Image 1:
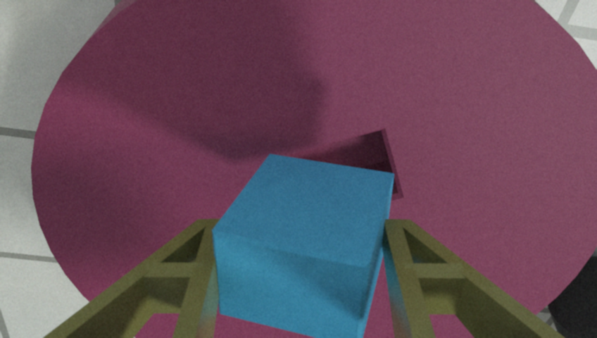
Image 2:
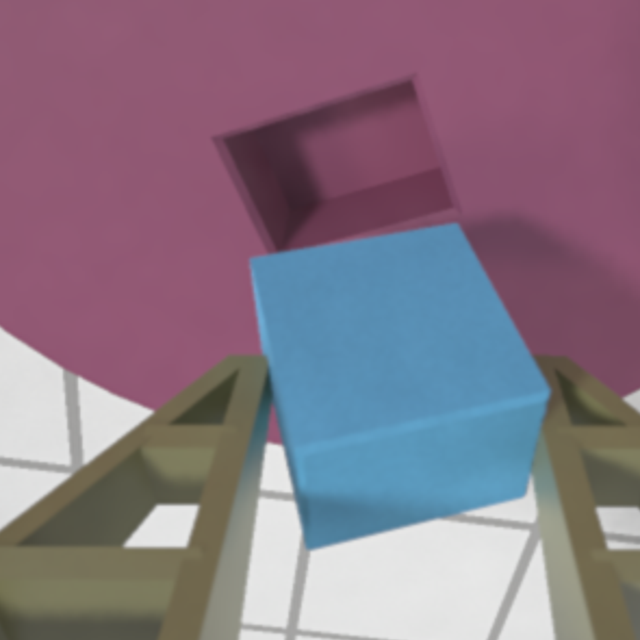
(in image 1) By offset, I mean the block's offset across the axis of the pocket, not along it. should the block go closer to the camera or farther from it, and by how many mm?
farther from the camera, 7.3 mm
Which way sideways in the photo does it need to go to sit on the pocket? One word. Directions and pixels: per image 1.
right
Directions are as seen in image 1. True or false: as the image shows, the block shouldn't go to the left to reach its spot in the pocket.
True
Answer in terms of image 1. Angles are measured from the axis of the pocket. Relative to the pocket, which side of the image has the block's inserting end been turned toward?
Right
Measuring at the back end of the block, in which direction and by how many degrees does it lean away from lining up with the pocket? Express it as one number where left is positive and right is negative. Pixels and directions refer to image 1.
+16.0°
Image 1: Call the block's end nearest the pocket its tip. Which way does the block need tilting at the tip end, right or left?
Left
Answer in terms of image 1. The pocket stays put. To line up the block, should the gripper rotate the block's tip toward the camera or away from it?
Rotate the tip 10.1° toward the camera.
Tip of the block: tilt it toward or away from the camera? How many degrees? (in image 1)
Toward, 10.1°
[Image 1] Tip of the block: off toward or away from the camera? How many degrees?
Away, 10.1°
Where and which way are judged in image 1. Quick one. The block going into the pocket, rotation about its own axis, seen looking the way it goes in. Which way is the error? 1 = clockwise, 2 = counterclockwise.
1
